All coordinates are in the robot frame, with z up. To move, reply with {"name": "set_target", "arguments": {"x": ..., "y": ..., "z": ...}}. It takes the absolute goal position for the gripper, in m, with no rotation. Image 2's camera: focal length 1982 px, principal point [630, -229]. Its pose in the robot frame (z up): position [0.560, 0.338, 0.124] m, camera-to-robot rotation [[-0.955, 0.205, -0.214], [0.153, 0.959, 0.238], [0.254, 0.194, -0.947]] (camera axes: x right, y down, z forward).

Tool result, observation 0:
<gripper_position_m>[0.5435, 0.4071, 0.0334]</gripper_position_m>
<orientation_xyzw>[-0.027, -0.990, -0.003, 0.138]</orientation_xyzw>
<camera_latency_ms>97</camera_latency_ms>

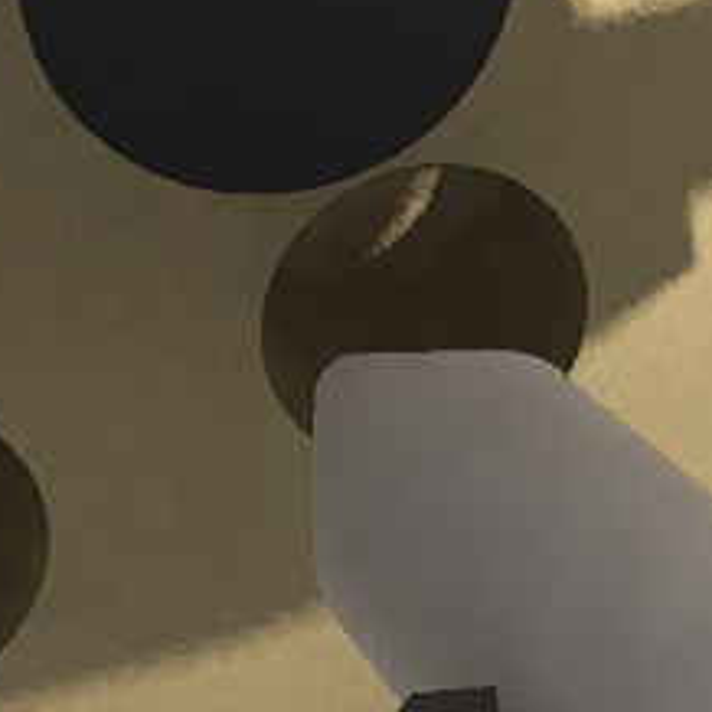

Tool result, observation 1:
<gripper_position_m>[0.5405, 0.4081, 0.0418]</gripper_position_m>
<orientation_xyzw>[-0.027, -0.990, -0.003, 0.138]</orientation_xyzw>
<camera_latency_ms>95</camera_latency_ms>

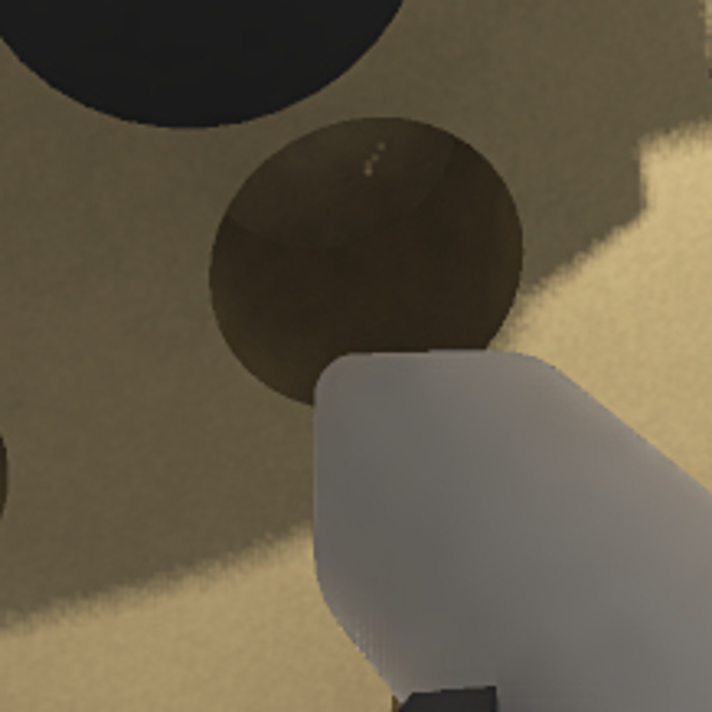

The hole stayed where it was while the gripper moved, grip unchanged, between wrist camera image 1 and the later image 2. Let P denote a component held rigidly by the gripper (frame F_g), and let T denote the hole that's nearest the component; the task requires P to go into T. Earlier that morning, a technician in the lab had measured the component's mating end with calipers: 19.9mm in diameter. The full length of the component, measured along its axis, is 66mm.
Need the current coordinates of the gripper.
[0.5405, 0.4081, 0.0418]
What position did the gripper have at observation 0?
[0.5435, 0.4071, 0.0334]
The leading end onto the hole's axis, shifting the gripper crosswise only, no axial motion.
{"name": "set_target", "arguments": {"x": 0.5369, "y": 0.4050, "z": 0.0418}}
